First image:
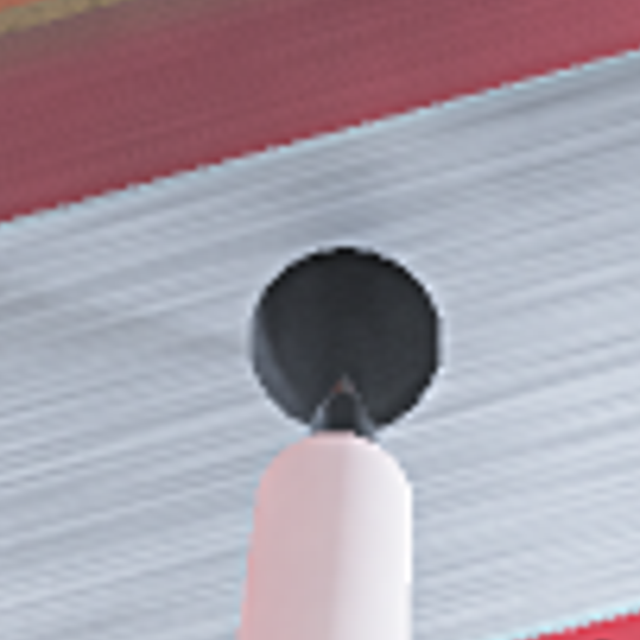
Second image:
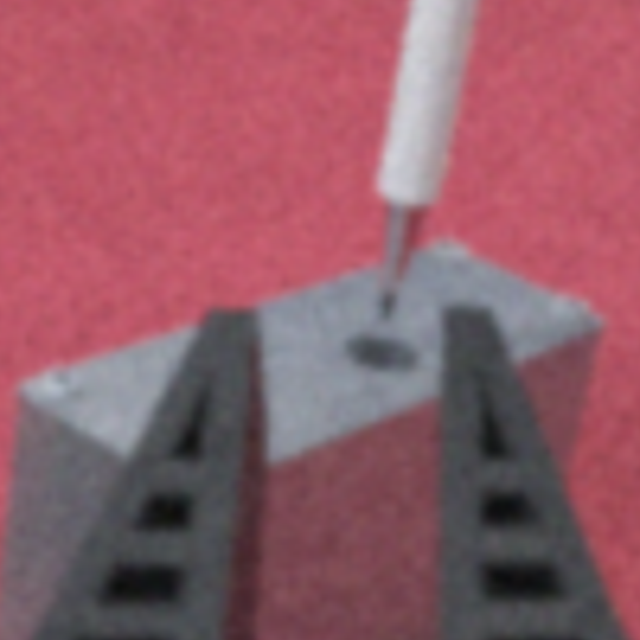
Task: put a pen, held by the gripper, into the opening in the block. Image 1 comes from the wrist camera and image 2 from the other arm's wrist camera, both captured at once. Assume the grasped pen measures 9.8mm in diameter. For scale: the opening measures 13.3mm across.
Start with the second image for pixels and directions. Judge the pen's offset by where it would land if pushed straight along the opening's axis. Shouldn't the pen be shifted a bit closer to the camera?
Yes

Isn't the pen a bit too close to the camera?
No

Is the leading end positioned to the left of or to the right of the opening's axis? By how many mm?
Left, 0.8 mm

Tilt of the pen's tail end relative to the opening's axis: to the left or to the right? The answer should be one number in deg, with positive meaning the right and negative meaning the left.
0
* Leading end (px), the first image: [344, 384]
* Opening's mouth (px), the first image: [345, 342]
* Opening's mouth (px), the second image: [383, 354]
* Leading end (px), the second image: [384, 321]
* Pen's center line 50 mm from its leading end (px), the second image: [440, 33]
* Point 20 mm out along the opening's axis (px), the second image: [403, 243]
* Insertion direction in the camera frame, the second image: [-0.17, 0.89, 0.41]
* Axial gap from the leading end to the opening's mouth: 5.4 mm
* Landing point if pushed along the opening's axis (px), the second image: [379, 350]
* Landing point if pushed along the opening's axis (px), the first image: [346, 358]
